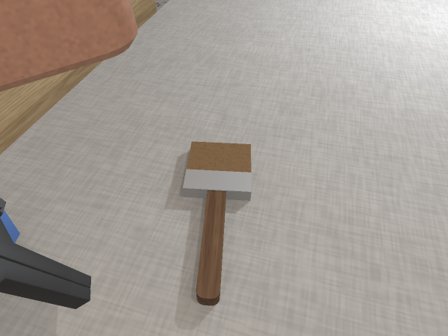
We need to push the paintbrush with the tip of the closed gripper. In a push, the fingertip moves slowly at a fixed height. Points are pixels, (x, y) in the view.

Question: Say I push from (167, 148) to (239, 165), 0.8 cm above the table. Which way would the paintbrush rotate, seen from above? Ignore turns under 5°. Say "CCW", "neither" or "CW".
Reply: CW
